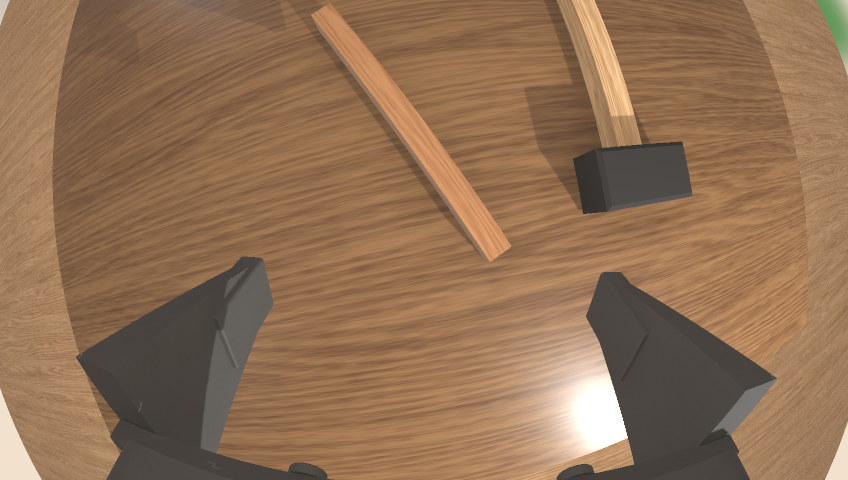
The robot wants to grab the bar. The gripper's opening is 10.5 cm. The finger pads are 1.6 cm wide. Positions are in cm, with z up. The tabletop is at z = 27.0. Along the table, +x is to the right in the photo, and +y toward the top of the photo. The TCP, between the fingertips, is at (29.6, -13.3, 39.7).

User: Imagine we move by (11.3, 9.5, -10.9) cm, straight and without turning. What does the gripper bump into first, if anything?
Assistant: The mallet

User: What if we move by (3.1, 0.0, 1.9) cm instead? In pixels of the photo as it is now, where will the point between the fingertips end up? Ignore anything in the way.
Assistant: (554, 303)
